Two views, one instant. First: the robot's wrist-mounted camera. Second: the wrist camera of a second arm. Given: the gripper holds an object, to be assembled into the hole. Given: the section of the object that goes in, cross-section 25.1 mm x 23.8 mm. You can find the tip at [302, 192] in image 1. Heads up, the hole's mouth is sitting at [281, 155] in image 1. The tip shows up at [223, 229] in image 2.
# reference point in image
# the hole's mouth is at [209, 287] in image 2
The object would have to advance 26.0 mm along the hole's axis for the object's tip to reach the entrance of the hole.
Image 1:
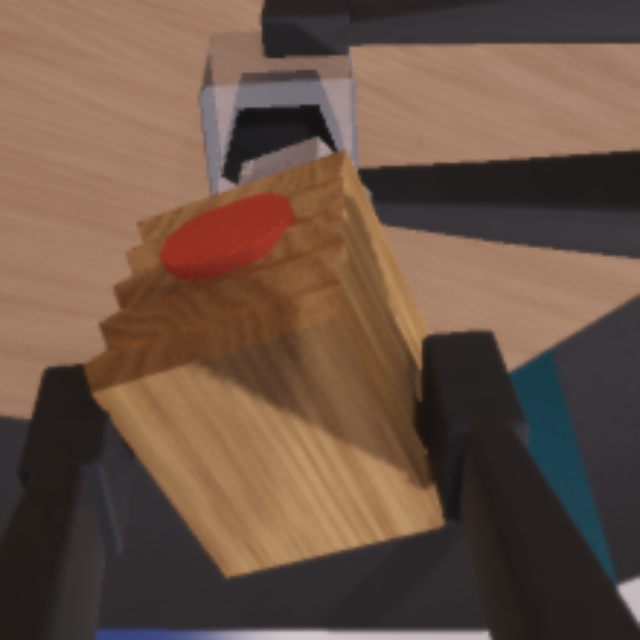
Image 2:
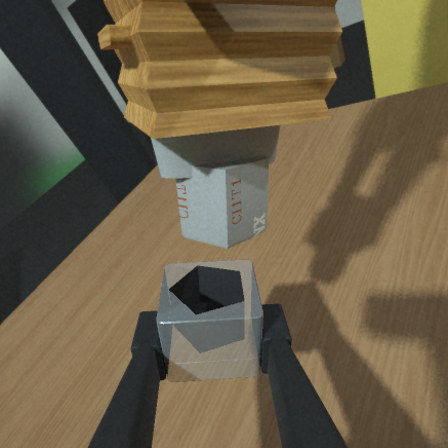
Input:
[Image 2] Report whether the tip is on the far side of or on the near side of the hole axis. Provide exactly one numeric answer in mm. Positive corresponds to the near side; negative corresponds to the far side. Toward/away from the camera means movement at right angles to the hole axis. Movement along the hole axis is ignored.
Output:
4.6
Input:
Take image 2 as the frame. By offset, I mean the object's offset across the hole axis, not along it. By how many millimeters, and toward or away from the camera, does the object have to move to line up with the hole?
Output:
4.6 mm away from the camera.
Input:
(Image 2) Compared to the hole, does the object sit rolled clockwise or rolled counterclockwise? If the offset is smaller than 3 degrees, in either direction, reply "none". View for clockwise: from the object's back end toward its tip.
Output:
counterclockwise
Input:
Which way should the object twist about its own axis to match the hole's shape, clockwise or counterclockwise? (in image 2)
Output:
clockwise
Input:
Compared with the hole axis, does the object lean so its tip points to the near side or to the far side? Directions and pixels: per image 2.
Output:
near side
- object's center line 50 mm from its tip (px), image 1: [285, 362]
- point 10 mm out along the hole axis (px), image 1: [281, 177]
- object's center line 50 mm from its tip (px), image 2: [215, 31]
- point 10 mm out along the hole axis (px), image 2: [207, 264]
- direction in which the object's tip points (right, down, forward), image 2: [0.03, 0.86, 0.51]
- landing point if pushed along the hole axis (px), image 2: [225, 294]
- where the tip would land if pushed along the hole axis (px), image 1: [301, 131]
